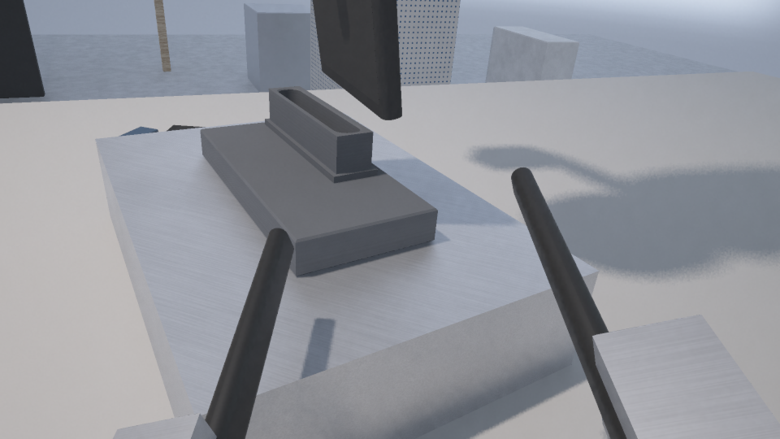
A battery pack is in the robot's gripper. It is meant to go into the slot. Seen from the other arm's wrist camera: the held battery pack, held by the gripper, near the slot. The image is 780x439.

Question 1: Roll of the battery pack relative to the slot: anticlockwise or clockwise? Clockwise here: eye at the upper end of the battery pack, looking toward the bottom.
Clockwise

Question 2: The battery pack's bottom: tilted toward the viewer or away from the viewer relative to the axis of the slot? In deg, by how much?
6° away

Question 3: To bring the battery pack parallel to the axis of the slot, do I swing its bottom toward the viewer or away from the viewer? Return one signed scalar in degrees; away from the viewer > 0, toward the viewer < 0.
-6

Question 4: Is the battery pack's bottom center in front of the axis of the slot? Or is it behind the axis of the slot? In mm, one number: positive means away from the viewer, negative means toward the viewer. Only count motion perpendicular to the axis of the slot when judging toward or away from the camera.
-19.3

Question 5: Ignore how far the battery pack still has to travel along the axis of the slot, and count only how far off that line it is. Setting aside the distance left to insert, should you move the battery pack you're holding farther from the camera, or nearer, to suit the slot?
Farther

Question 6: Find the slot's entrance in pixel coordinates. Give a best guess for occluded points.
[315, 107]

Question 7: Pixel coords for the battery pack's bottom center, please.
[358, 90]

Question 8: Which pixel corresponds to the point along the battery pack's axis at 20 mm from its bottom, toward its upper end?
[353, 42]

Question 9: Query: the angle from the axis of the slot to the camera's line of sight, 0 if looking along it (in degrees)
74

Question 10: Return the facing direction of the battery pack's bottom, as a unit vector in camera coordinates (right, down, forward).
[0.06, 0.82, 0.57]

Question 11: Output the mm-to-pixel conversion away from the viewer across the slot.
0.6

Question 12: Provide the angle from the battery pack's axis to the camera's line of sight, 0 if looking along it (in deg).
69

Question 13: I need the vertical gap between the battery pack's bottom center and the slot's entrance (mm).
13.8

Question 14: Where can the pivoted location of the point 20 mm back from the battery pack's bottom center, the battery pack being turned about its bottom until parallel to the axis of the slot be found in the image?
[360, 40]

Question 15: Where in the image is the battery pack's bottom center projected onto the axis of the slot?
[315, 77]

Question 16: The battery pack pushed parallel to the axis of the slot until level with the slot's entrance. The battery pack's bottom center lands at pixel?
[356, 122]
